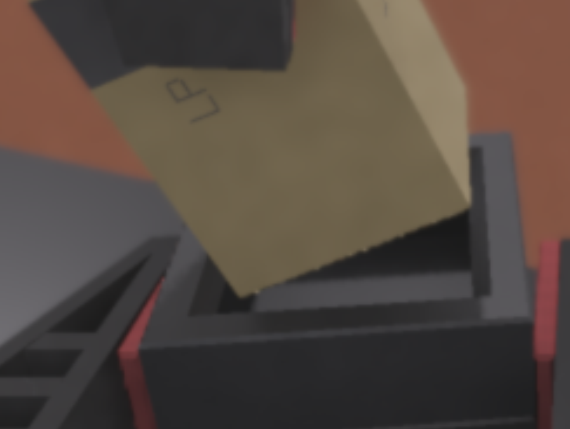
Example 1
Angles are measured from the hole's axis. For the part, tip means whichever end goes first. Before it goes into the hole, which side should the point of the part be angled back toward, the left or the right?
It should be angled back toward the left.
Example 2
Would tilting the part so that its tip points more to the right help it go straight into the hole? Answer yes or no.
no
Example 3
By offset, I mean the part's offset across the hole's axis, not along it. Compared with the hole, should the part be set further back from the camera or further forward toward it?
Further back
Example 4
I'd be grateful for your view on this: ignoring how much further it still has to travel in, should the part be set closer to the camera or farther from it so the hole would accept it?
farther
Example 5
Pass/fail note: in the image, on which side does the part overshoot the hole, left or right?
Right
